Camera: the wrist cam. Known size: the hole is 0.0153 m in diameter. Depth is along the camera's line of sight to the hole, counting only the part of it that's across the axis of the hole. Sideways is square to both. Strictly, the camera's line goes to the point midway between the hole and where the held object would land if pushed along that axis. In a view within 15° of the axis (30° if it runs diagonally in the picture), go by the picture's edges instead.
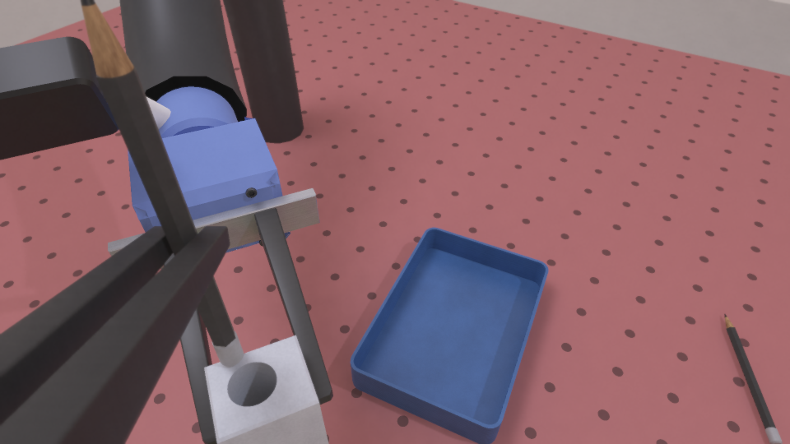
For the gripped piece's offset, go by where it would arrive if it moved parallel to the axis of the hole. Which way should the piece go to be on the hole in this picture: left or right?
right
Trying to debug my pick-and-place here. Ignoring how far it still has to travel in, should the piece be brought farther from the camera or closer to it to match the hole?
Closer
